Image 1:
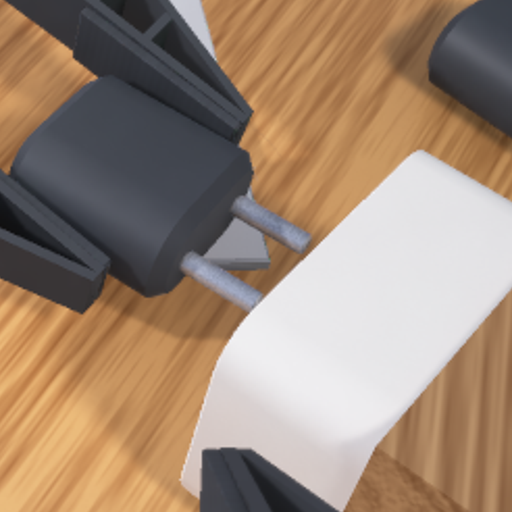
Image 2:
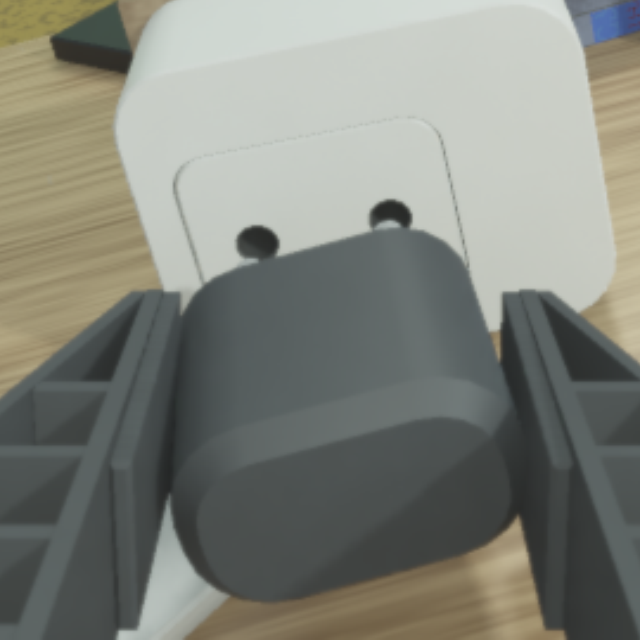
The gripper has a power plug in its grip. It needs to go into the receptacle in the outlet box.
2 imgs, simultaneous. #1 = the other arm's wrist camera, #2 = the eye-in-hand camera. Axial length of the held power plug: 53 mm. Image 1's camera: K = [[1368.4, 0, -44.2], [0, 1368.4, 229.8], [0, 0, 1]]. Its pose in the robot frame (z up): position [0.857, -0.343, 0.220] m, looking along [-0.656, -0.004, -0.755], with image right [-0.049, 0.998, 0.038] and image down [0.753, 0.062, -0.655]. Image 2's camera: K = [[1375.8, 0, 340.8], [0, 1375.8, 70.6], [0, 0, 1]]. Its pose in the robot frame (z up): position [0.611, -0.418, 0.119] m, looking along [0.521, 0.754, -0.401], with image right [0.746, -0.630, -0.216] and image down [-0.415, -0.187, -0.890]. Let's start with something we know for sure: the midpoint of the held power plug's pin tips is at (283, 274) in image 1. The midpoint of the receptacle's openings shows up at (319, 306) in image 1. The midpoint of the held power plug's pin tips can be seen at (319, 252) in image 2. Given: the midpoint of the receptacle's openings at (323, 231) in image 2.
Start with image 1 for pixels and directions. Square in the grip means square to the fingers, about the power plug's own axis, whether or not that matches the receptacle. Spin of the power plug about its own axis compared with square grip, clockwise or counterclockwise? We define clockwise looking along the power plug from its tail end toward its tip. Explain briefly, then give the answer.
Across its tip, its midline runs from (253, 311) to (312, 239)
Square in the fingers, that would run from (250, 320) to (315, 230)
So it's rolled about 15° counterclockwise
Final answer: Counterclockwise

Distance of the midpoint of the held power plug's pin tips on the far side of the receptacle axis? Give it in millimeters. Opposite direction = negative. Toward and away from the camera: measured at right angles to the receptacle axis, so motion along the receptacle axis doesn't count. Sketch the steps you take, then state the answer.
Image 1: tip at (283, 274), receptacle at (319, 306)
Image 2: tip at (319, 252), receptacle at (323, 231)
Let g be the gap along the axis, d the offset away from image 1's camera, and s the offset downward in image 1
s ≈ -1.3 mm
In image 1 it looks 8.6 mm out along the axis: 0.98 g - 0.2 d = 8.6
In image 2 it looks 2.7 mm out along the axis: 0.51 g + 0.77 d + 0.38 s = 2.7
Solving: g = 8.5 mm, d = -1.5 mm
Final answer: -1.5

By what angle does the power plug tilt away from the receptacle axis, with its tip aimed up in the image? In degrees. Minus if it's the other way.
3

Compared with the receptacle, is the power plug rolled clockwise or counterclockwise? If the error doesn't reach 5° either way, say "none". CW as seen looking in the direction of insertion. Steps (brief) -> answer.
Across its tip, its midline runs from (253, 311) to (312, 239)
Matched to the receptacle, that would run from (252, 313) to (313, 238)
So it's rolled about 2° counterclockwise
Final answer: none

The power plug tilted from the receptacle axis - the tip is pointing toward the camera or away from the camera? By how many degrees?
Away, 5°
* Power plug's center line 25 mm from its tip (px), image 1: (170, 207)
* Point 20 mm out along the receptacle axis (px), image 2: (321, 313)
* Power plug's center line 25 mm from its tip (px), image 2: (333, 355)
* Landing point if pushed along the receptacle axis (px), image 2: (319, 219)
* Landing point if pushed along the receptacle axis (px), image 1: (322, 300)

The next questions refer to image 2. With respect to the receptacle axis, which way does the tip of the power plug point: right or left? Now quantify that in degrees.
Left, 5°

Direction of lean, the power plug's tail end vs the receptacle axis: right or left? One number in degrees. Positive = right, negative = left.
5

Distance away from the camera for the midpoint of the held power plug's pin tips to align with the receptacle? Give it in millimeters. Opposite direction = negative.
1.9

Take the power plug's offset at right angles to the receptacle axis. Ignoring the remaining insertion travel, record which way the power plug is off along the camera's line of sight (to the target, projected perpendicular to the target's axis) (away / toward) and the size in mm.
Toward, 1.9 mm
